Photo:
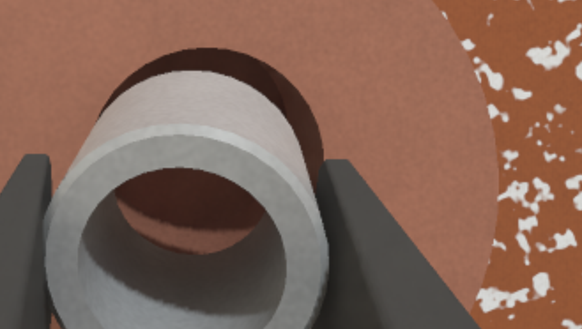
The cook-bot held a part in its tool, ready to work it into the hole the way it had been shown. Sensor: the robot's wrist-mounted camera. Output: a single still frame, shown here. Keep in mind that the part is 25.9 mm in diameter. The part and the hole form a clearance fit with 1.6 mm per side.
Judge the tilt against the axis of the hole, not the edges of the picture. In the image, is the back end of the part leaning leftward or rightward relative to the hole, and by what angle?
Leftward, 6°
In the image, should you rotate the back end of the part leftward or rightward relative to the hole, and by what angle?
Rightward, 6°
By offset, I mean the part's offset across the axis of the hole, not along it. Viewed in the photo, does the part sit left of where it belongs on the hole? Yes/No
Yes
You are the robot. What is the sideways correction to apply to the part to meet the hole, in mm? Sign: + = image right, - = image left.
+2.1 mm
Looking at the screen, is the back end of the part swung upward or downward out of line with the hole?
downward
